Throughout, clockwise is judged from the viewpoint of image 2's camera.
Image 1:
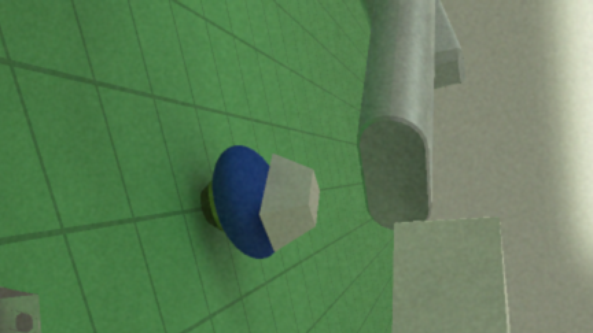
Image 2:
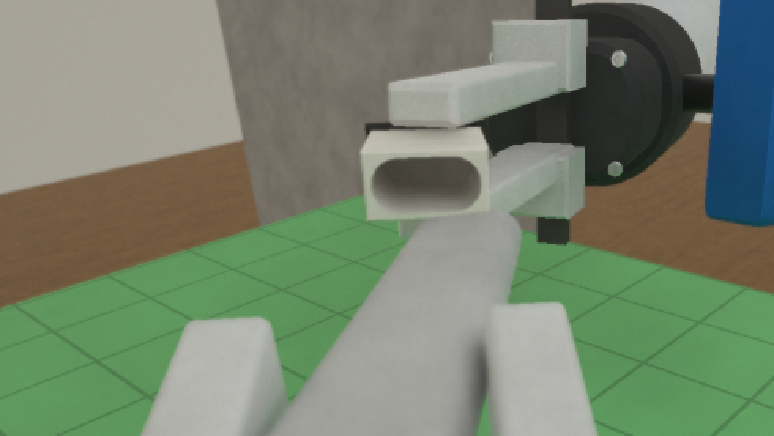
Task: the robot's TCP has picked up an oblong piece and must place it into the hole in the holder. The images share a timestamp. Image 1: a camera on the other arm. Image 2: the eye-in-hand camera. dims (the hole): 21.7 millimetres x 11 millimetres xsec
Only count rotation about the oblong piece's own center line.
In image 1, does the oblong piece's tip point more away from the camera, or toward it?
toward

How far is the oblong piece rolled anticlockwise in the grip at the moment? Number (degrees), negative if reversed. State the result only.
6
